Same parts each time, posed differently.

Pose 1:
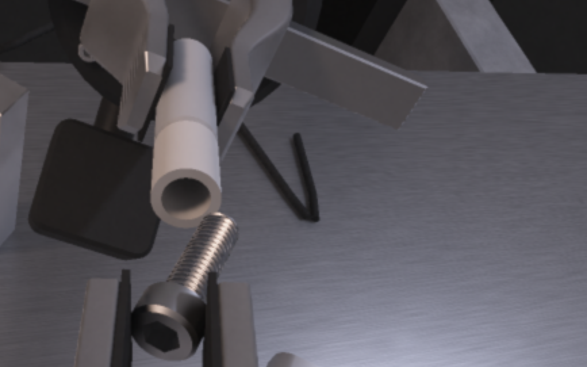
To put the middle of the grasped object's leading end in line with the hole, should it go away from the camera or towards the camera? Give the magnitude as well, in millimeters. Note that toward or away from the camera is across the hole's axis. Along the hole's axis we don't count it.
3.2 mm towards
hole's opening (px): (186, 199)
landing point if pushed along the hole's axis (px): (219, 216)

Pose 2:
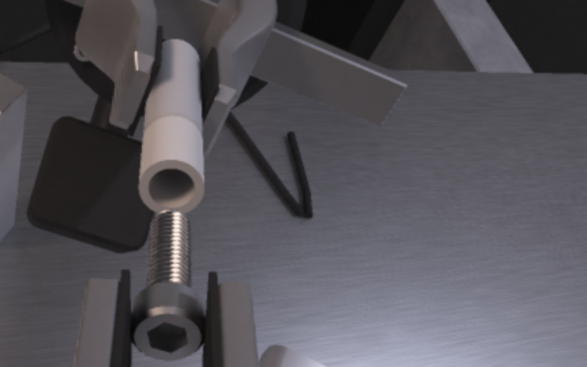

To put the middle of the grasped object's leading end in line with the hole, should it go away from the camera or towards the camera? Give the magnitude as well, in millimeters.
0.0 mm
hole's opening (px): (171, 188)
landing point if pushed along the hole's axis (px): (171, 188)

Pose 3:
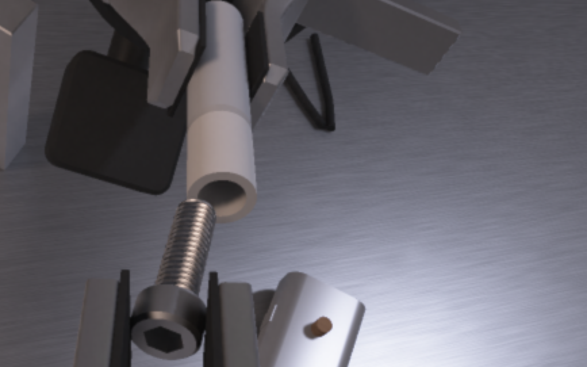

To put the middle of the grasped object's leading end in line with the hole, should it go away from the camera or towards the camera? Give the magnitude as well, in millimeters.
0.2 mm away
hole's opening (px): (221, 198)
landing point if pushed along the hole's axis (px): (196, 198)

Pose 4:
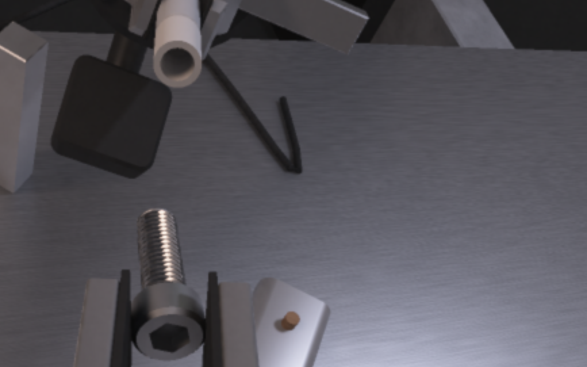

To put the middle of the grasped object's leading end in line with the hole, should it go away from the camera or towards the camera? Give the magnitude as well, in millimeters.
2.6 mm away
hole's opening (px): (177, 64)
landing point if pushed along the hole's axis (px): (165, 51)

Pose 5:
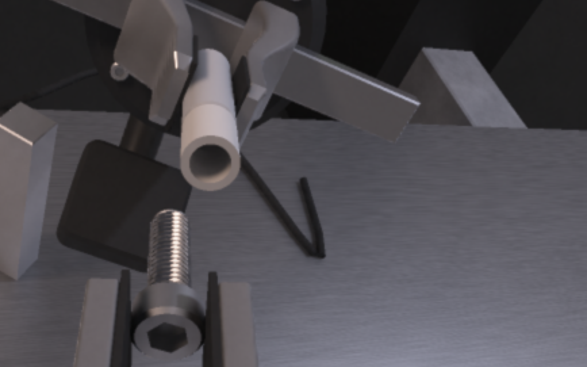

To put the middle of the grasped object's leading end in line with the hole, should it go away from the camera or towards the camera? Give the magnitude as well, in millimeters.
0.6 mm away
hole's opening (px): (210, 163)
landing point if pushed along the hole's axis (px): (174, 160)

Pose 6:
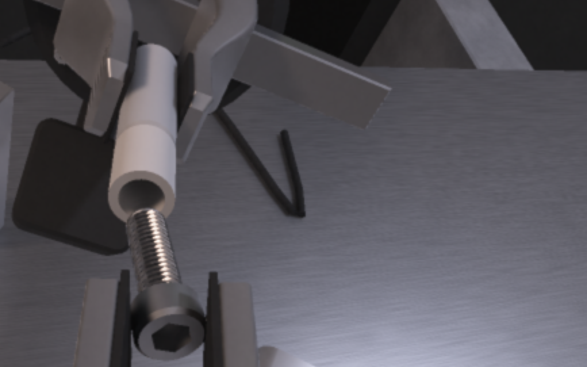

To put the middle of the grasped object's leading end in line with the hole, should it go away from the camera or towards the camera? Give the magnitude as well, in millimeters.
0.9 mm away
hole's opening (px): (141, 199)
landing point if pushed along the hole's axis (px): (147, 195)

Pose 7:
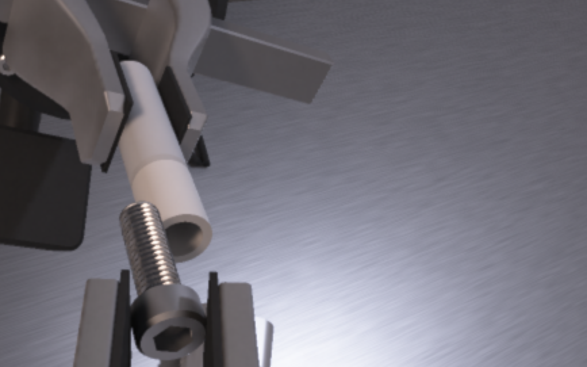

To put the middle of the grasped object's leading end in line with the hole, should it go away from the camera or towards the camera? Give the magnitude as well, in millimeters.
9.6 mm away
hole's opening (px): (180, 239)
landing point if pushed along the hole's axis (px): (135, 204)

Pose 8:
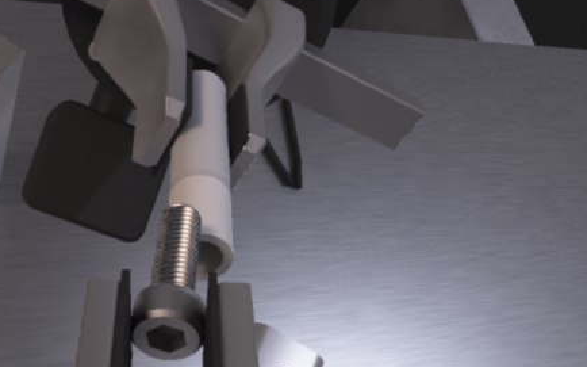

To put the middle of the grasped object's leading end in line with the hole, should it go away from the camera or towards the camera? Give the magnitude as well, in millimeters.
8.4 mm away
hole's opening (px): (200, 257)
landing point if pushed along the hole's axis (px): (181, 216)
